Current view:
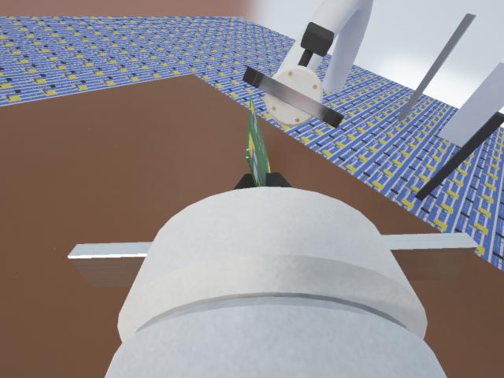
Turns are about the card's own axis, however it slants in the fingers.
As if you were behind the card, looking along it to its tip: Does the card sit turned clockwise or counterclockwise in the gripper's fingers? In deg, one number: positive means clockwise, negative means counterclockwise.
-12
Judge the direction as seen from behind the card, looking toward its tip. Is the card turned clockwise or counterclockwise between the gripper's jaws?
counterclockwise
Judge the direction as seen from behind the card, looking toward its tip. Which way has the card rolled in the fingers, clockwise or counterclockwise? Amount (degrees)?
12 deg counterclockwise
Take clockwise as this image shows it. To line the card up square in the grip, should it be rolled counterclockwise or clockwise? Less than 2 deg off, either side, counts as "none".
clockwise
